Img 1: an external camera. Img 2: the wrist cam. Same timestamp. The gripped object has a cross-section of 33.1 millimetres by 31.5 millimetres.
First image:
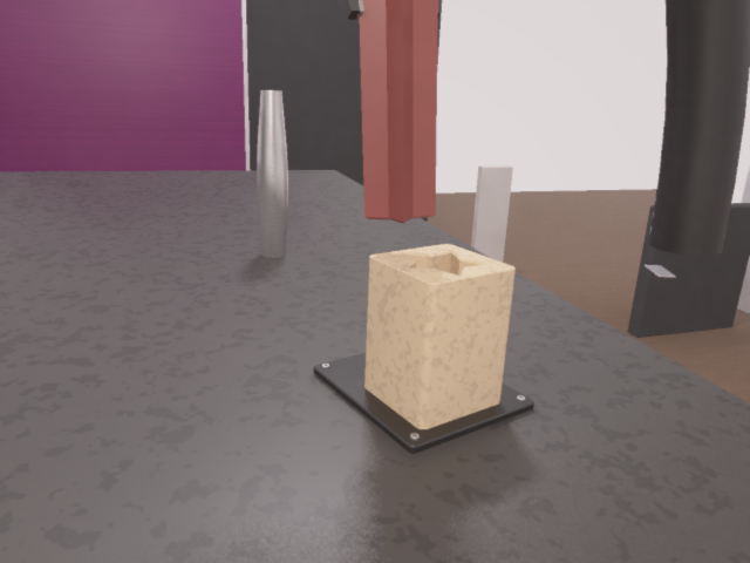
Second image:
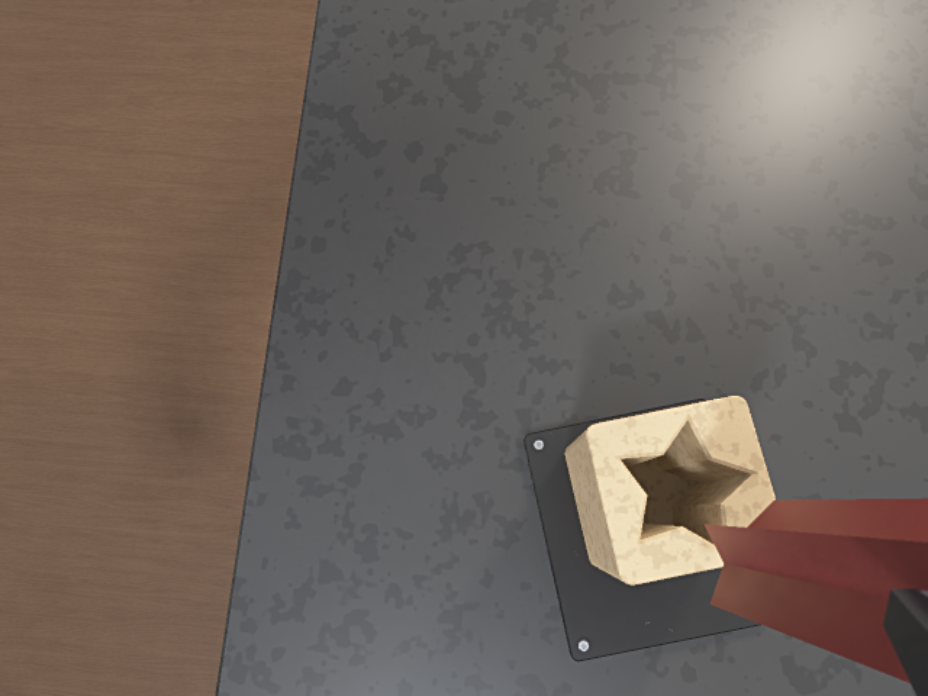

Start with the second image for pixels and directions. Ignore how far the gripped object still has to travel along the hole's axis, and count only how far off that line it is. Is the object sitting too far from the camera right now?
Yes
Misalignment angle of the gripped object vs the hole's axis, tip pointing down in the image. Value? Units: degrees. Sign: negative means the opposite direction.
0
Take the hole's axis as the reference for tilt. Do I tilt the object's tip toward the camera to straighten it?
No.
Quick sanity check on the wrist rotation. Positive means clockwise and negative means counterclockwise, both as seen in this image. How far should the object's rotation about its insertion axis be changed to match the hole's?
-11°
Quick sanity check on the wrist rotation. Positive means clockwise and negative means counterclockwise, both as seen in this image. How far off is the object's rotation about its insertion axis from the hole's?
11°
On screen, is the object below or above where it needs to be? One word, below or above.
below
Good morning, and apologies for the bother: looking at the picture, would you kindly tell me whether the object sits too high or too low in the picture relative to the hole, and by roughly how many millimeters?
Too low, by 19.8 mm
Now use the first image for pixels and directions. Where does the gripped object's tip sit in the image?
(398, 216)
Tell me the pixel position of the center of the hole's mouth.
(441, 261)
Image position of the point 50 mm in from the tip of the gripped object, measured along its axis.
(398, 105)
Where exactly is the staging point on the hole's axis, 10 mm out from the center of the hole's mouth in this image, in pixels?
(442, 240)
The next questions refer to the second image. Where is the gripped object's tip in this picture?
(757, 563)
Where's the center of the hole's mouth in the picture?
(685, 487)
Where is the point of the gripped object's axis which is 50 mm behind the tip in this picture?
(869, 585)
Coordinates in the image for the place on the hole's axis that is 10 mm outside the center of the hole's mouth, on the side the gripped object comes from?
(694, 486)
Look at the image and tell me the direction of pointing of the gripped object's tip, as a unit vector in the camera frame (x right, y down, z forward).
[-0.01, 0.21, 0.98]
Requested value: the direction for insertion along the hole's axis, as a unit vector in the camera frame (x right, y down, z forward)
[0.05, 0.22, 0.97]
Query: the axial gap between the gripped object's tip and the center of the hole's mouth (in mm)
17.4 mm
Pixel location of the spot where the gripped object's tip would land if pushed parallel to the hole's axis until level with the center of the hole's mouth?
(735, 558)
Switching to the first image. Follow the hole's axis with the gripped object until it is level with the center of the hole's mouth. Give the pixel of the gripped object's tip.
(397, 251)
